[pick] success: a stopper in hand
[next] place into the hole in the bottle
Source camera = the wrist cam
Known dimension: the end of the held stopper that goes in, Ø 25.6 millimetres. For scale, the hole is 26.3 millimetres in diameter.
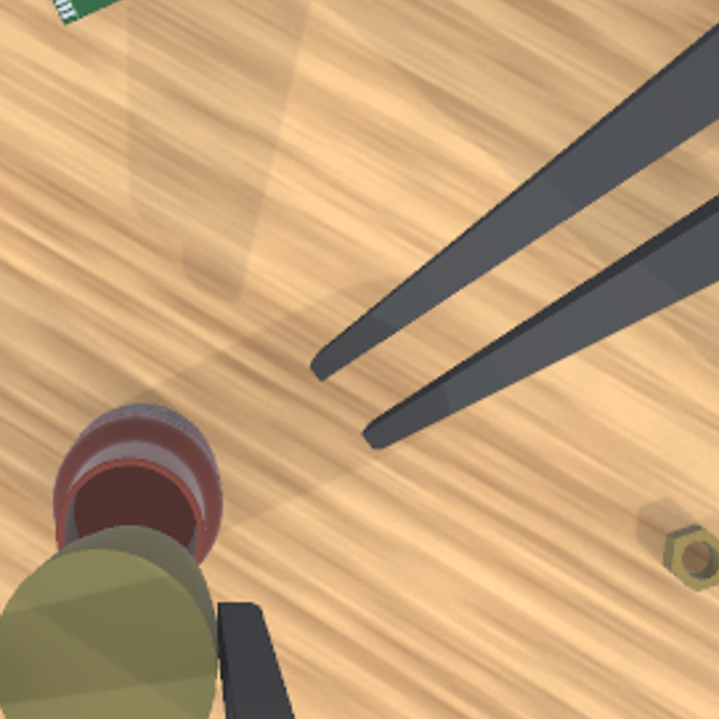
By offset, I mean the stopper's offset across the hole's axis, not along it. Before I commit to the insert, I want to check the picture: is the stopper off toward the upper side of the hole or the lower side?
It's off toward the upper side in the picture.
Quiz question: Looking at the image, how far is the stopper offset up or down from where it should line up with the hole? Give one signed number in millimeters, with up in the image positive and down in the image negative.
+4 mm
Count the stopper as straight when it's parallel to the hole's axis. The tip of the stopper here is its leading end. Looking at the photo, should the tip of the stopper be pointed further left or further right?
It should be pointed further left.
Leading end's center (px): [132, 605]
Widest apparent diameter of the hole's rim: 139 px
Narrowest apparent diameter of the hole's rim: 133 px
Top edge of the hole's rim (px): [129, 465]
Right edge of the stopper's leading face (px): [210, 608]
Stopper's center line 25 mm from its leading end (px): [106, 658]
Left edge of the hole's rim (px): [63, 534]
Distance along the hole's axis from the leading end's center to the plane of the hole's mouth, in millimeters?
Hard to tell from nearly end-on: probably 58 to 88 mm. A side view would settle it.
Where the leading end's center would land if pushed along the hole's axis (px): [148, 513]
